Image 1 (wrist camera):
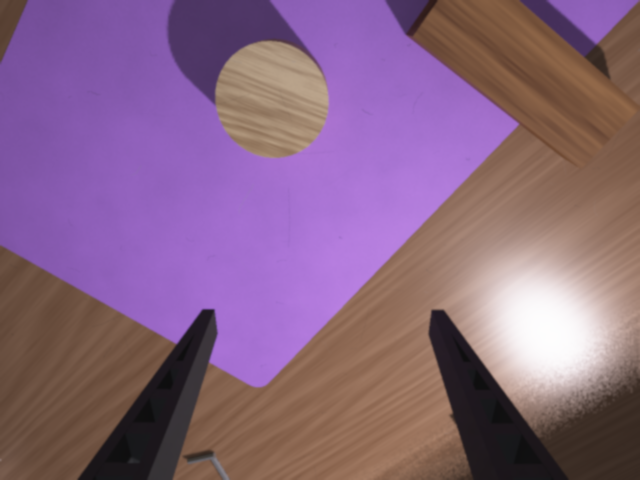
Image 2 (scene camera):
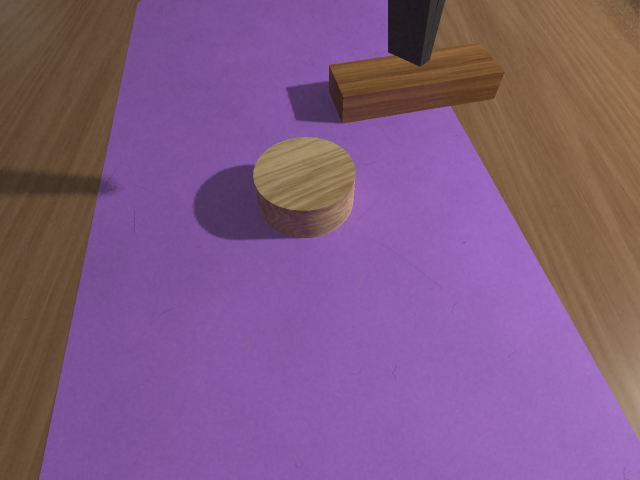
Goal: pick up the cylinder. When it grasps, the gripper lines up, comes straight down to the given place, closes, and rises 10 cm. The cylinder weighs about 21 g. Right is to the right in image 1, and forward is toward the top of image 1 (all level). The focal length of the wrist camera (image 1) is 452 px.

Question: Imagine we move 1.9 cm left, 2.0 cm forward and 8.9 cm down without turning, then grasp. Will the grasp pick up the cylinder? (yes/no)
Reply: no
